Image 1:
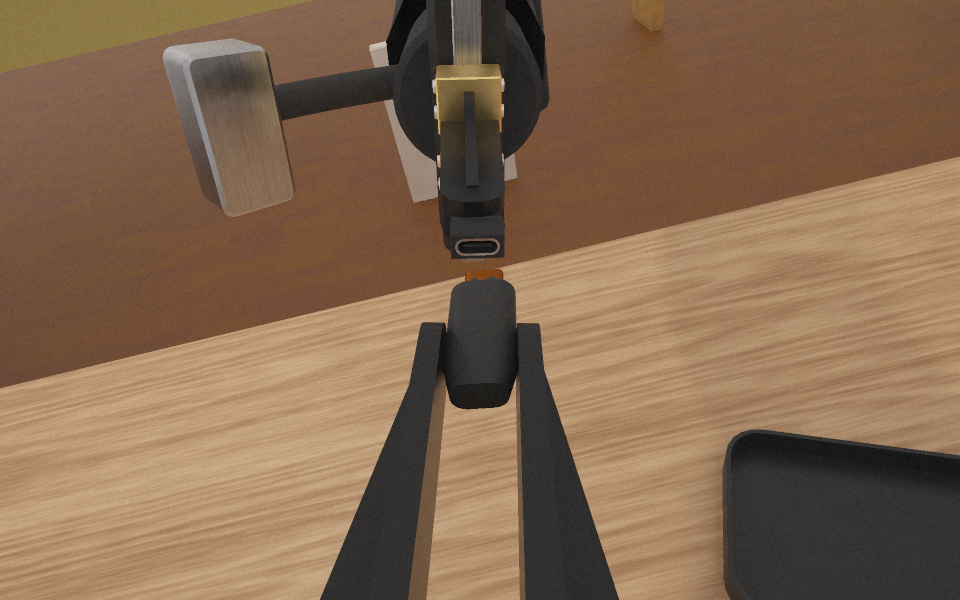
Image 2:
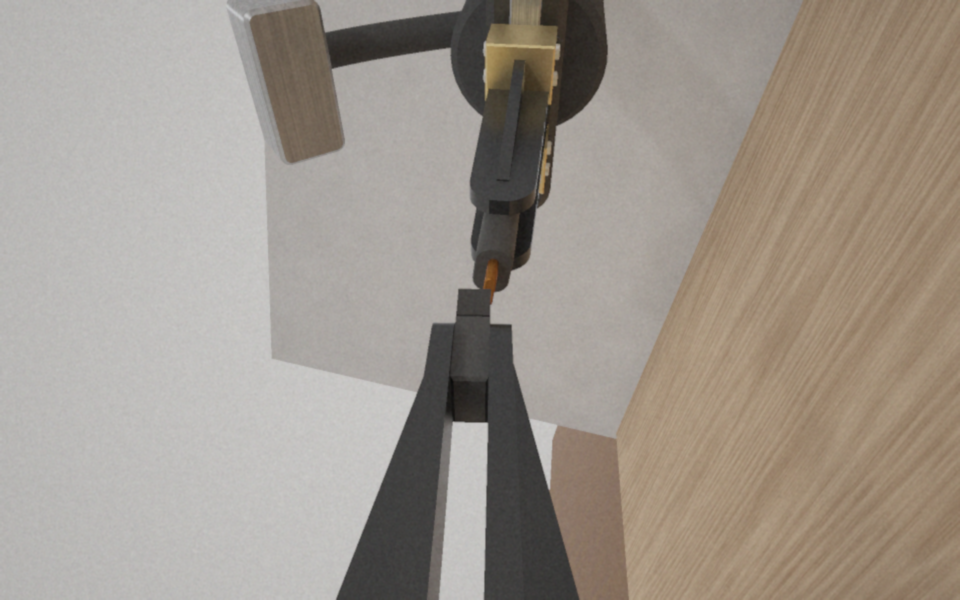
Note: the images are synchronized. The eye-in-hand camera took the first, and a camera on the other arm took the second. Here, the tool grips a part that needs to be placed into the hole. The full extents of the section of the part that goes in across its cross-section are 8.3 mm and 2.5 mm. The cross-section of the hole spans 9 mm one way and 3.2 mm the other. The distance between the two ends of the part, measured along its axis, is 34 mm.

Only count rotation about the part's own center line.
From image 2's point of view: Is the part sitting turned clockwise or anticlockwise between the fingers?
Clockwise
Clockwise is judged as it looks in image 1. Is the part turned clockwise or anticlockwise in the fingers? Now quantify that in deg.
Anticlockwise, 7°
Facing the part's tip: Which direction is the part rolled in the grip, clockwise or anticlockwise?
Clockwise
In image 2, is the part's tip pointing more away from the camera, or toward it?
Toward
